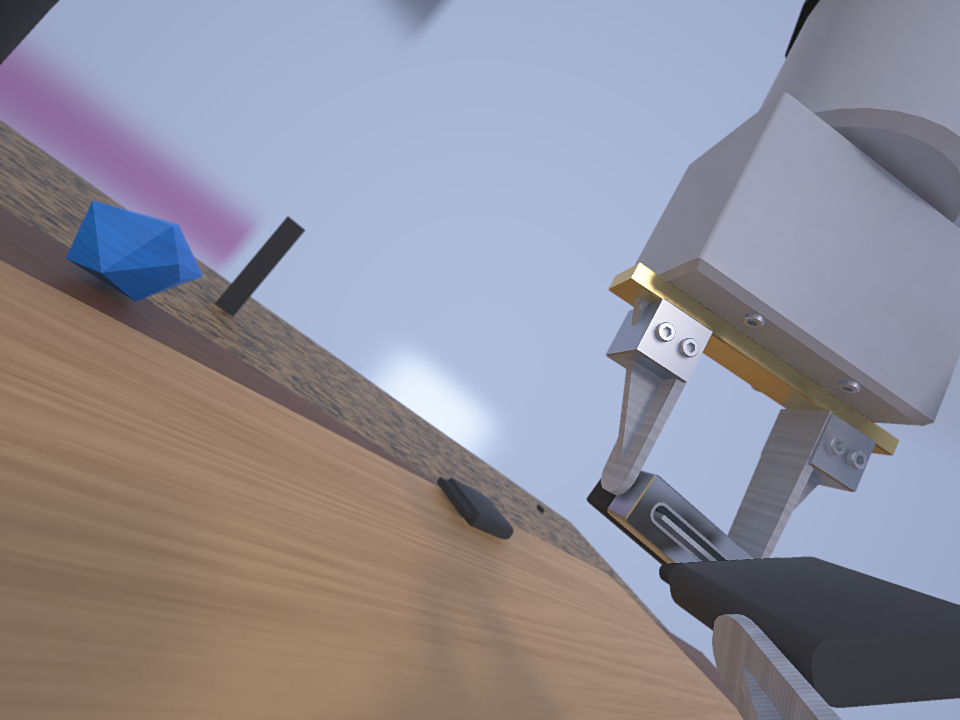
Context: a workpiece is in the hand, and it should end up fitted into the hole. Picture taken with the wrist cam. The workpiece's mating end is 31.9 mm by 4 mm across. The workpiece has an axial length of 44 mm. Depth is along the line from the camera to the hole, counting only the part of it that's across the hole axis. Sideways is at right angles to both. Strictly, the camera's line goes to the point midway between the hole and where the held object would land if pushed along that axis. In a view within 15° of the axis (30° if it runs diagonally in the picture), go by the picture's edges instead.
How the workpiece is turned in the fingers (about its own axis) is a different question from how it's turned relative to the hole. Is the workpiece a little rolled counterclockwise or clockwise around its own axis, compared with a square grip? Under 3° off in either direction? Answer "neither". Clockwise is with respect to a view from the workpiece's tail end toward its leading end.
neither
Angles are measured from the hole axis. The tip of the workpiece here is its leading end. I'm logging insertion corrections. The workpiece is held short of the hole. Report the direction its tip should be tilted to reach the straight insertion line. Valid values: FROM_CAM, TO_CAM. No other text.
TO_CAM
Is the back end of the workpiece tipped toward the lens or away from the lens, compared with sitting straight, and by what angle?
Toward the lens, 8.6°
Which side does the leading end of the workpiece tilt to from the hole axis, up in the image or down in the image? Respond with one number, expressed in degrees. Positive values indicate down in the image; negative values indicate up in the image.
1.3
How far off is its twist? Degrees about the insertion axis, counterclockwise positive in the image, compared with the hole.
+40.7
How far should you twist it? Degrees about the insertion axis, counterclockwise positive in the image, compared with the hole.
-40.7
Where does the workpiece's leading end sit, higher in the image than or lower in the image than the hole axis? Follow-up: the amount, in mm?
Lower, 2 mm
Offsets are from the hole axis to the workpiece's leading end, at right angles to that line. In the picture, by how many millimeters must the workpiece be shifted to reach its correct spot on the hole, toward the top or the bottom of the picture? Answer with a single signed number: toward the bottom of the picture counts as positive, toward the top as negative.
-2 mm
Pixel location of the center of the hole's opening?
(699, 548)
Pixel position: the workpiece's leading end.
(723, 569)
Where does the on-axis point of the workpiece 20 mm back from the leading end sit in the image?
(788, 600)
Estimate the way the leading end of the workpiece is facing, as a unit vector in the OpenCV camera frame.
[-0.07, 0.17, 0.98]
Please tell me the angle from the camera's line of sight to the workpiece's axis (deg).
34.6°
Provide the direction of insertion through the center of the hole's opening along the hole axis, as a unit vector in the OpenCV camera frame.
[-0.20, 0.08, 0.98]
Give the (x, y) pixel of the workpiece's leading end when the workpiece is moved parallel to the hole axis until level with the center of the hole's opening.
(698, 556)
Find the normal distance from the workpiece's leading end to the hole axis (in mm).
2 mm
